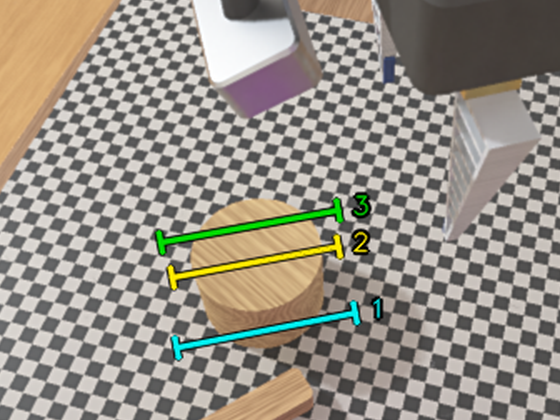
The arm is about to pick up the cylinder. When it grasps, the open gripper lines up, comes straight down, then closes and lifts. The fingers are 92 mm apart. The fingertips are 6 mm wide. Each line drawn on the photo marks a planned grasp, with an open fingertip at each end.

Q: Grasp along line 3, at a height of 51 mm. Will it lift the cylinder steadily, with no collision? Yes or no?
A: No
